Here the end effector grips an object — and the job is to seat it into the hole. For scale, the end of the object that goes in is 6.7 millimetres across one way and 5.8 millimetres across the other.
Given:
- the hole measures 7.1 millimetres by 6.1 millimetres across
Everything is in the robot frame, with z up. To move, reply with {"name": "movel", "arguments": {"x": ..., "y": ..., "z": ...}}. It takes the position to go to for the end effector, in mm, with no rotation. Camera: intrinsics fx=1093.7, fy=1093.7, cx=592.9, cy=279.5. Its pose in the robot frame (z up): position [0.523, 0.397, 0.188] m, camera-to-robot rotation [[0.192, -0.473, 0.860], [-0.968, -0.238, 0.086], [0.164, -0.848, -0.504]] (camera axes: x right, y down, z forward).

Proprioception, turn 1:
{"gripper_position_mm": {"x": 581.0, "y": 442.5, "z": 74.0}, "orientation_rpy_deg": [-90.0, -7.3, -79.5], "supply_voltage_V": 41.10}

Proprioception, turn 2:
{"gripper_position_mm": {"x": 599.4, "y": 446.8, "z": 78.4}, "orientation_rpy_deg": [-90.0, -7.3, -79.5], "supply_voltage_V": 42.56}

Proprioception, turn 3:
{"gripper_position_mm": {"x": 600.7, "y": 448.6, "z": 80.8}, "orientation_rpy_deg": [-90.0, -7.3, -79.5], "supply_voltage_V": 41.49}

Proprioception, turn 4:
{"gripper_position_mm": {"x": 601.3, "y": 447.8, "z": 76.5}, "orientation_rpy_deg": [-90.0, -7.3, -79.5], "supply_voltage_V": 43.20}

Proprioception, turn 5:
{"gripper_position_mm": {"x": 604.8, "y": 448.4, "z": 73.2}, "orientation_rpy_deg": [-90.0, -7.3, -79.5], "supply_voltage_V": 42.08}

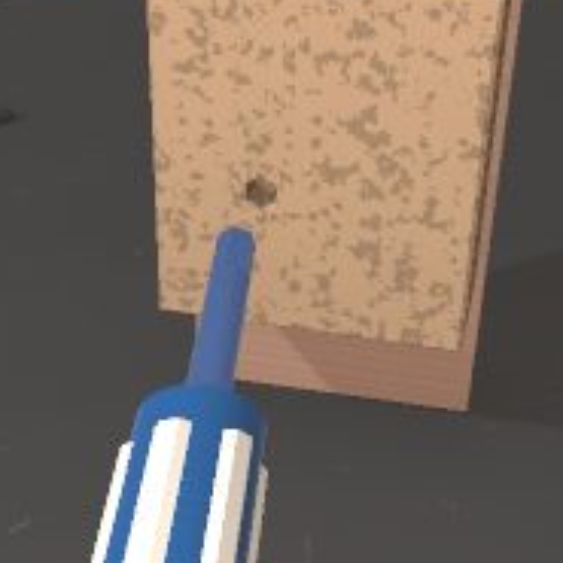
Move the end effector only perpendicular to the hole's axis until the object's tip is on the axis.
{"name": "movel", "arguments": {"x": 603.5, "y": 455.2, "z": 60.5}}
